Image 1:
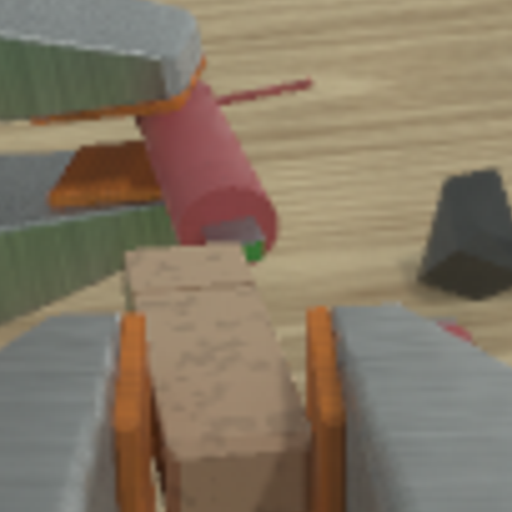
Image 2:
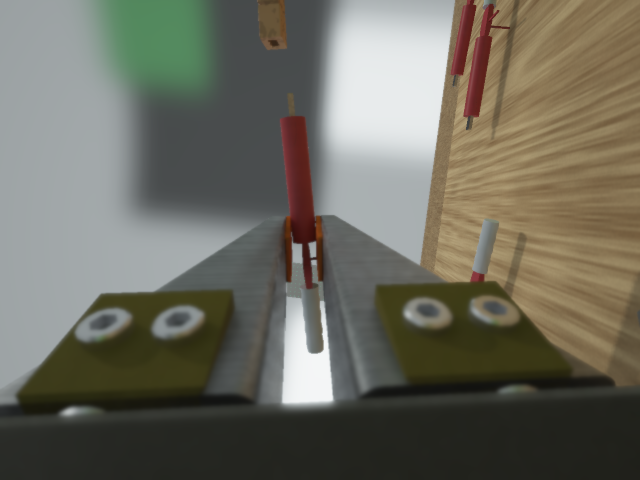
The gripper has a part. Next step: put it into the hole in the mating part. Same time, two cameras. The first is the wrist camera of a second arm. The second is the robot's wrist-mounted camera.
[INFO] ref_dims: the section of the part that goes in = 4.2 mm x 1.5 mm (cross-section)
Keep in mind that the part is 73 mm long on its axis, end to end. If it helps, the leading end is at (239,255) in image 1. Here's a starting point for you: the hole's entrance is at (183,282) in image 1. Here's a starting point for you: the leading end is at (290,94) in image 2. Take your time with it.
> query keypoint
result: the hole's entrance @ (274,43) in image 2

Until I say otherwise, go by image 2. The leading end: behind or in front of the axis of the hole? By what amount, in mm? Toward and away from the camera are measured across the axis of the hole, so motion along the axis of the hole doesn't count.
4.8 mm behind
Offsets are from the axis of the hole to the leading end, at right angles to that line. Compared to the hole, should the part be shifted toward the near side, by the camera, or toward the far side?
Toward the near side, 4.8 mm.
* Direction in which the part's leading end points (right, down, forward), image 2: [-0.09, -0.98, -0.15]
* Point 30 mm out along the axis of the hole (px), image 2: (281,165)
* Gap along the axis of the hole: 11.2 mm
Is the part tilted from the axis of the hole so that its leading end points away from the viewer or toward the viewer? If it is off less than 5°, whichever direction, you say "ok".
ok
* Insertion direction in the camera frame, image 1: [0.13, 0.44, -0.89]
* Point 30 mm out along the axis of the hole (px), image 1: (144,149)
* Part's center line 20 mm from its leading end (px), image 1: (207,182)
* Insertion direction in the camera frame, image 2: [-0.04, -0.99, -0.16]
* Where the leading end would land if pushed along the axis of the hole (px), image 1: (261,312)
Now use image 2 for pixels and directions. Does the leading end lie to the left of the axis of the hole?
No
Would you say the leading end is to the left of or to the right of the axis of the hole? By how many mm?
3.5 mm right
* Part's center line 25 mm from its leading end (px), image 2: (299,188)
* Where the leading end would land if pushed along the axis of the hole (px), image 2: (288,50)
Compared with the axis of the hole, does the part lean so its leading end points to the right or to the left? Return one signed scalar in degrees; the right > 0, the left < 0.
-2.8
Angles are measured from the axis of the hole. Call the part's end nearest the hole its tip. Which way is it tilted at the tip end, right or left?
left
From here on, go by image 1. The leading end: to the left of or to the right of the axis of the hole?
Right
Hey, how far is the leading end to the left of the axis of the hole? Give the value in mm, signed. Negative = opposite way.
-4.4
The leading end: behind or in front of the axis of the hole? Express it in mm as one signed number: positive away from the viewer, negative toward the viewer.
4.0
